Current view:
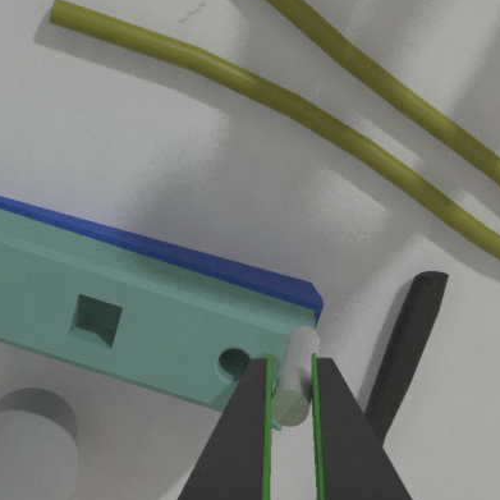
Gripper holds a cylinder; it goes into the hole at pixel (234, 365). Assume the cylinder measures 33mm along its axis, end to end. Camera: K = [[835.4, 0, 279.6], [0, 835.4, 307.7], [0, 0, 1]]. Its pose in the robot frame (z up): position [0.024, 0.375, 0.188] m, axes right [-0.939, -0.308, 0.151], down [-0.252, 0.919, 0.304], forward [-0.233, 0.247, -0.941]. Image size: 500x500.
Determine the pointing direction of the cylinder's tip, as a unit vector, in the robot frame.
[-0.24, -0.04, -0.97]
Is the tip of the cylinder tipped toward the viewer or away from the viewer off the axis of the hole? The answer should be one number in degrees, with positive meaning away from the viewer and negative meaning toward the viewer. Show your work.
If it were straight, the cylinder would be seen about 17° from end-on
It's seen about 18° from end-on
Its back end leans 18 - 17 = 1° away from the viewer, so its tip points toward the viewer
=> -1
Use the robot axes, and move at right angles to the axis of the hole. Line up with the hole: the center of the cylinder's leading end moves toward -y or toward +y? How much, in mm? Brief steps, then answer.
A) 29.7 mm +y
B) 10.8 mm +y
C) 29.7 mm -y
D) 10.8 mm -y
Move to the right ≈ -12.3 mm, along [-0.97, -0.15, 0.20]
Move away from the viewer ≈ 9.0 mm, along [-0.14, 0.99, 0.03]
y: -12.3 × -0.15 + 9.0 × 0.99 = 10.8 mm
=> B
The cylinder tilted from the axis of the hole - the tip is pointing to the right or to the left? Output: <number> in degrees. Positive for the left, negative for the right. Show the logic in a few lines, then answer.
Tip at (303, 341)
30 mm back along its center line: (290, 401)
If it were straight, that would be at (301, 398)
The difference has a component of 10.0 px to the left
At about 6.58 px/mm, that's 10.0 / 6.58 = 1.5 mm
Its back end leans asin(1.5 / 30) = 3° that way, so its tip points to the right
=> -3
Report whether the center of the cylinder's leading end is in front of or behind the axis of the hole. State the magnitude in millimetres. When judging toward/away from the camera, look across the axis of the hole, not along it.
in front, 9.0 mm
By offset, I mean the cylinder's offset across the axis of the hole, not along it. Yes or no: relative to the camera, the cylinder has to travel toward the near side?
No
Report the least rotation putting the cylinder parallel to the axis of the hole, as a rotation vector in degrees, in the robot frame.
[2, -3, 0]
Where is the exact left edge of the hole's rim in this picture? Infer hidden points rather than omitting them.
(217, 362)
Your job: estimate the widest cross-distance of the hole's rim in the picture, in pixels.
34 px
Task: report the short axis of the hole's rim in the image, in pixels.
32 px
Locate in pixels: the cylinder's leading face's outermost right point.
(319, 344)
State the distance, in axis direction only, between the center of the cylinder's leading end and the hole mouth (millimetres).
5.8 mm
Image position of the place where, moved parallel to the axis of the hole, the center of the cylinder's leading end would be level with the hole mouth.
(303, 332)
